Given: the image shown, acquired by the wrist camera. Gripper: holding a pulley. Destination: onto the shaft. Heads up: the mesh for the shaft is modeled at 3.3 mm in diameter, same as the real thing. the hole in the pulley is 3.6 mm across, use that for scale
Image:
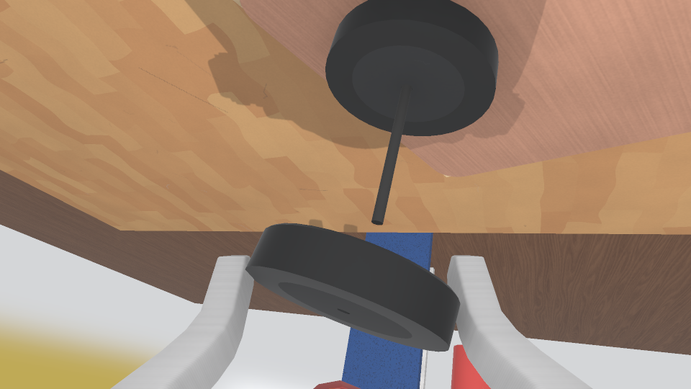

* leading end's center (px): x=358, y=270
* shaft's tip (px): x=377, y=222
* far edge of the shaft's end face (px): x=376, y=224
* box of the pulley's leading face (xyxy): [264, 221, 460, 310]
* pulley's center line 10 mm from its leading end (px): x=345, y=306
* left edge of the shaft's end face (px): x=371, y=221
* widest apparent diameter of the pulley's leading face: 209 px
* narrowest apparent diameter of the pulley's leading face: 51 px
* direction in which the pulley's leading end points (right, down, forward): [0.35, -0.85, 0.40]
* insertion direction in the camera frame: [0.23, -0.89, 0.40]
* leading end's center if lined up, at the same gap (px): x=366, y=270
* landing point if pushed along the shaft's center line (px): x=369, y=223
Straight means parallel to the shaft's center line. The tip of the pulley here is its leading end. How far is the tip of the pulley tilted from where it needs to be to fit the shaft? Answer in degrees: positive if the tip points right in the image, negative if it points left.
+7°
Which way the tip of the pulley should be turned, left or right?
It should be turned to the left.
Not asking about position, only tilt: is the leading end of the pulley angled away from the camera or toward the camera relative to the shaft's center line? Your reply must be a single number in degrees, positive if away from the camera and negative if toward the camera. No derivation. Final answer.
0
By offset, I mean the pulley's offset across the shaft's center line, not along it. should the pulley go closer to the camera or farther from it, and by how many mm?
closer to the camera, 1.8 mm
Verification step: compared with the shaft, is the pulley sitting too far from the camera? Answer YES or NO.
YES
